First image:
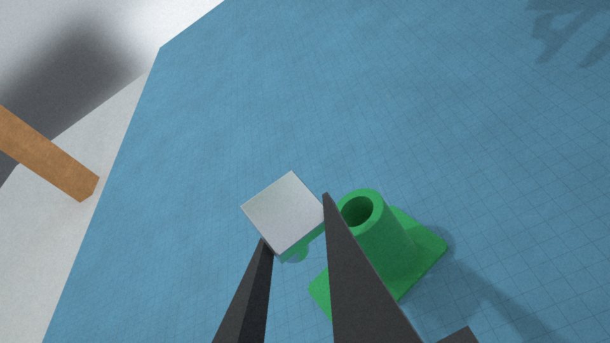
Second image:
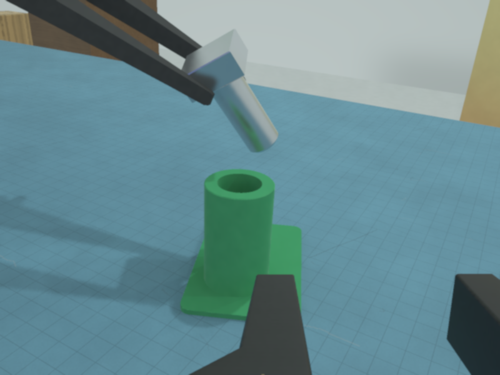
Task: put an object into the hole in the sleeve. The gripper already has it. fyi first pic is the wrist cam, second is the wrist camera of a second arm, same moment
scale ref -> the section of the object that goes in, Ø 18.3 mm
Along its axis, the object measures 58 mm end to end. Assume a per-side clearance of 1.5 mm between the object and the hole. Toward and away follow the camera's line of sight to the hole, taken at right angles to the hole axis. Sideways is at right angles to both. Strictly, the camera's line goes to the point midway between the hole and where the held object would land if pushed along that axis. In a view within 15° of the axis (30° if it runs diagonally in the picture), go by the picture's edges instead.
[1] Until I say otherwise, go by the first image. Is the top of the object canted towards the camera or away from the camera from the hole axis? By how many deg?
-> towards, 32°

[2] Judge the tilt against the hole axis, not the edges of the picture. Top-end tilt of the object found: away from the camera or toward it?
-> The top end is tilted 32° toward the camera.

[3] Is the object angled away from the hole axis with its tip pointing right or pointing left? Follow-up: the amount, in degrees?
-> left, 14°

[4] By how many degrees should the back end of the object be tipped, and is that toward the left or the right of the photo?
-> 14°, toward the left.

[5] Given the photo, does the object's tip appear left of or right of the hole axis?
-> left

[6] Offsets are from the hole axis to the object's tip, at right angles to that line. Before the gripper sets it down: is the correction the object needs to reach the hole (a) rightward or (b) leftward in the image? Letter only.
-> a
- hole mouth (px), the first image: (356, 211)
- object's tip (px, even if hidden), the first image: (293, 248)
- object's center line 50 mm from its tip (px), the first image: (287, 217)
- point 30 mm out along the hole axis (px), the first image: (331, 179)
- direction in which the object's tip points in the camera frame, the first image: [0.03, 0.46, 0.89]
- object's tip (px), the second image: (265, 143)
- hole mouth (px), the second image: (239, 182)
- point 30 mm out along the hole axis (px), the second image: (242, 121)
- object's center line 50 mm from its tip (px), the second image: (215, 67)
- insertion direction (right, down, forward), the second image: [-0.04, 0.90, 0.43]
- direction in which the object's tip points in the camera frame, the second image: [0.50, 0.69, 0.51]
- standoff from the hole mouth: 5.5 mm
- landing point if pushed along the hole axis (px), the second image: (264, 153)
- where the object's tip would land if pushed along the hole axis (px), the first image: (298, 253)

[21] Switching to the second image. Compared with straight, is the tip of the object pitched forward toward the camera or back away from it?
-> The tip is pitched back away from the camera.

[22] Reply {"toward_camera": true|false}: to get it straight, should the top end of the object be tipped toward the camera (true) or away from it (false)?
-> {"toward_camera": false}
